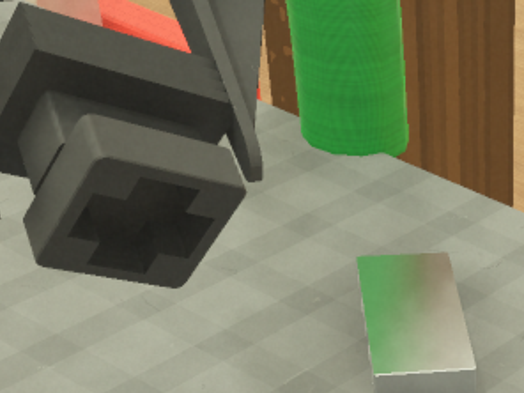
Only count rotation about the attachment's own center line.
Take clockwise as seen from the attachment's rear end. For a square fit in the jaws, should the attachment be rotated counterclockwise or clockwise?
clockwise
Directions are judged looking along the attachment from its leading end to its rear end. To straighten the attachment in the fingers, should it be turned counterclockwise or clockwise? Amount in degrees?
counterclockwise, 28 degrees
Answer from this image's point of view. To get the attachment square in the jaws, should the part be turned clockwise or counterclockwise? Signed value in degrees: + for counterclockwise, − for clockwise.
28
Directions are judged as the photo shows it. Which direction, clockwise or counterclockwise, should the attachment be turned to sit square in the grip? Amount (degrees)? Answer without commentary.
counterclockwise, 28 degrees
